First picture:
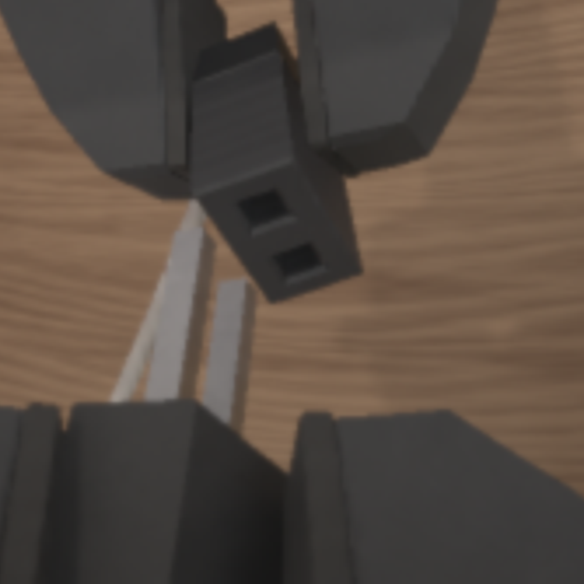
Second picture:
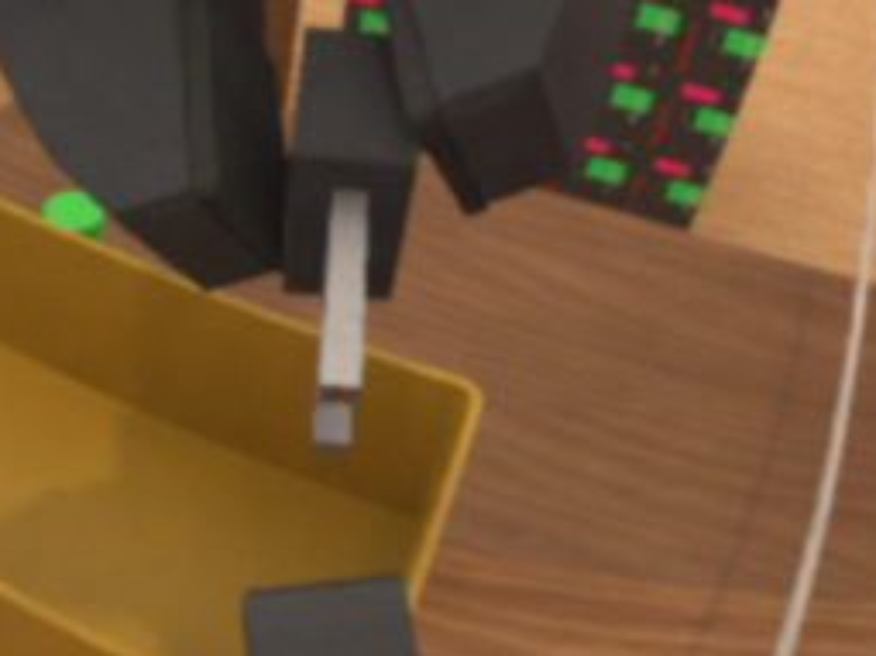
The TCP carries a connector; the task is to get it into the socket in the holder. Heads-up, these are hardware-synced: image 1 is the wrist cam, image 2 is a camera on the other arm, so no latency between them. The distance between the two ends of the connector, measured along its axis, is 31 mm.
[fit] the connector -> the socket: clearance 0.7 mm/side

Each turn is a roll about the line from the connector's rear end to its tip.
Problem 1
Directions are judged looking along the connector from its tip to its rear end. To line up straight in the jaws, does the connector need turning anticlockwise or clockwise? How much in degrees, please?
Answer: 27° anticlockwise

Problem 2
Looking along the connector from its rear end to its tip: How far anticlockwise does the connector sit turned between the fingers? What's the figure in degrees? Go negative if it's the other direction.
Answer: 27
